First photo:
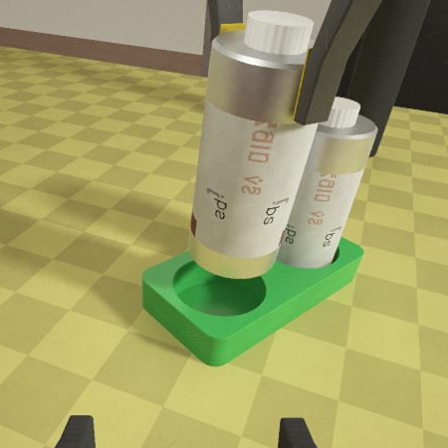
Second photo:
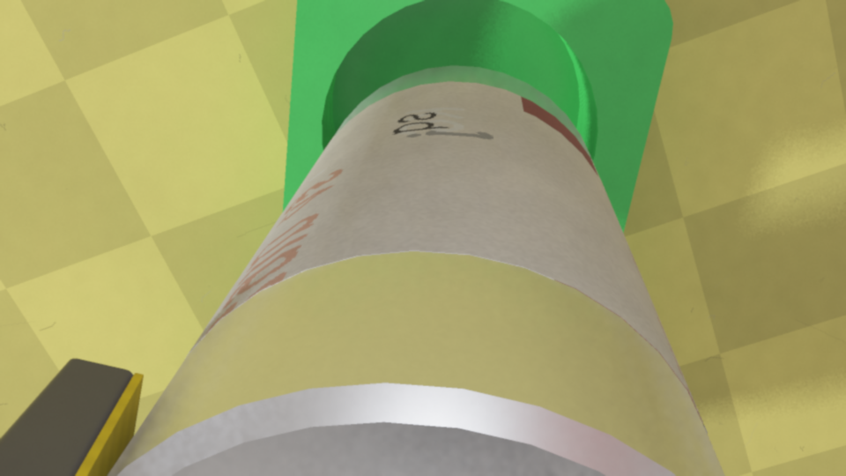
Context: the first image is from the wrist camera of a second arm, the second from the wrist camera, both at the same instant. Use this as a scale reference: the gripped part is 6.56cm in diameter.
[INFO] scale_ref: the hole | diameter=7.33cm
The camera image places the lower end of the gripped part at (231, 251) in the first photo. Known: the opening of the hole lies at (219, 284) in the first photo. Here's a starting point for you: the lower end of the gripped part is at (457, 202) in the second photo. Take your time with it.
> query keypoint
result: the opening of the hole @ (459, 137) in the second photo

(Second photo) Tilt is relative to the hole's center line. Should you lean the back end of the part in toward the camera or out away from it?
away
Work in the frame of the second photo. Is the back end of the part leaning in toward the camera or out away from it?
toward
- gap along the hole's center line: 28.4 mm
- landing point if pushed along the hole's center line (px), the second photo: (453, 164)
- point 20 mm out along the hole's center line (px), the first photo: (222, 263)
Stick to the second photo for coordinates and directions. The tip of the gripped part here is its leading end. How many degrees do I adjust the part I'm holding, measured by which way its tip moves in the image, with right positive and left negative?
-4°
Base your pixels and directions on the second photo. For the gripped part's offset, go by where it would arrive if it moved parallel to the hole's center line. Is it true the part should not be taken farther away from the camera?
Yes
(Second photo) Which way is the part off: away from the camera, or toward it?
away
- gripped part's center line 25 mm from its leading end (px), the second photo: (453, 242)
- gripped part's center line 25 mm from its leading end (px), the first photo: (237, 223)
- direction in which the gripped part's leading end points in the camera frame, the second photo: [0.07, -0.37, 0.93]
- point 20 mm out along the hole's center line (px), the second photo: (462, 161)
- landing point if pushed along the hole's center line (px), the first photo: (226, 281)
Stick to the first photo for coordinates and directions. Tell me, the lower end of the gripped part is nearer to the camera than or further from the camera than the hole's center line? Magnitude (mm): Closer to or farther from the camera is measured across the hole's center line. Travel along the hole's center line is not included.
5.4 mm further
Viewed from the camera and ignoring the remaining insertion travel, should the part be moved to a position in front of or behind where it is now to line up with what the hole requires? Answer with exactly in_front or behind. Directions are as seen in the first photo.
in_front
